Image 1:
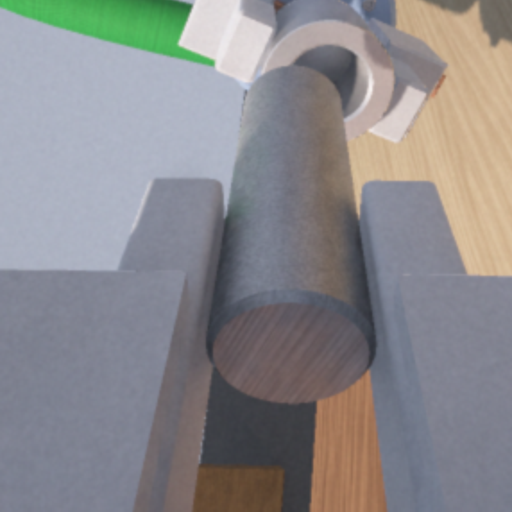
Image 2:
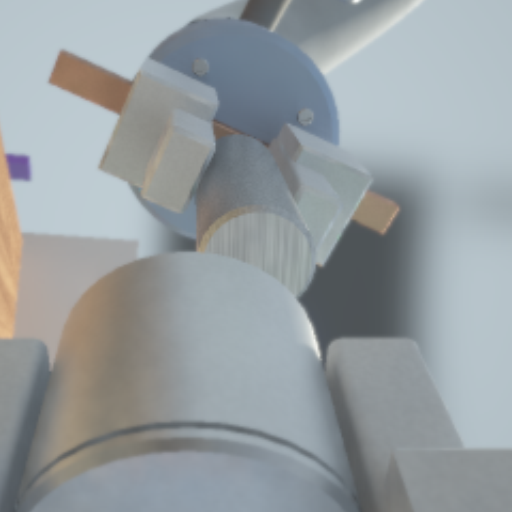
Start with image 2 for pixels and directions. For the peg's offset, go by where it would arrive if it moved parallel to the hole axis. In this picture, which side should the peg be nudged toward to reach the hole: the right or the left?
It should be nudged toward the left.

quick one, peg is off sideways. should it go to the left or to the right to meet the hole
to the left

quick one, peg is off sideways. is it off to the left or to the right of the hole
to the right

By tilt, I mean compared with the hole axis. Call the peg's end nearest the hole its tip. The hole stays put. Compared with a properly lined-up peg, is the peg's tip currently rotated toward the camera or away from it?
The tip is rotated 8.6° toward the camera.
